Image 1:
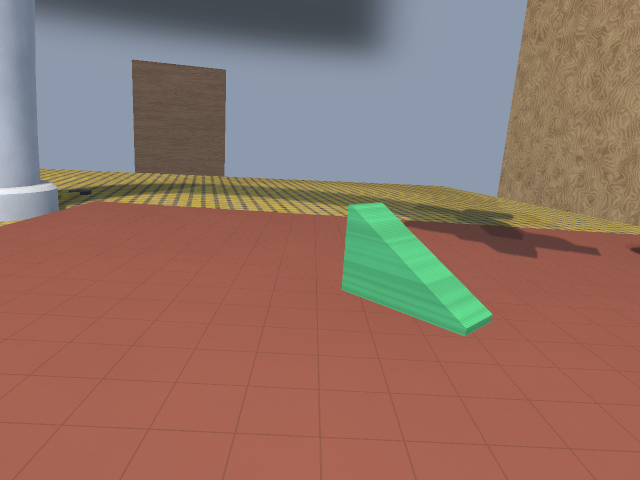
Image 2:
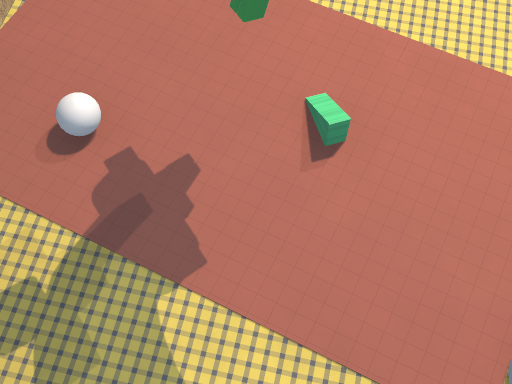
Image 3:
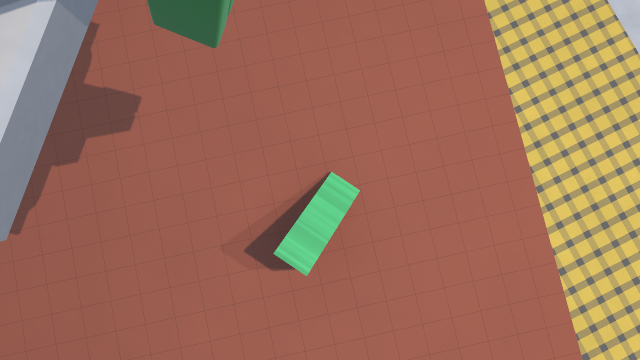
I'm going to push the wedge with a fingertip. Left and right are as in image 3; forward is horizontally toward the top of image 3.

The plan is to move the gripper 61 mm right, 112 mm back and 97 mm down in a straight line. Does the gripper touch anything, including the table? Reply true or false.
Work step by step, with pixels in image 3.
Path of the gripper's tip: (195, 7) to (357, 300)
Height above the table: 141 mm to 44 mm
Nothing is in the way.
Answer: false
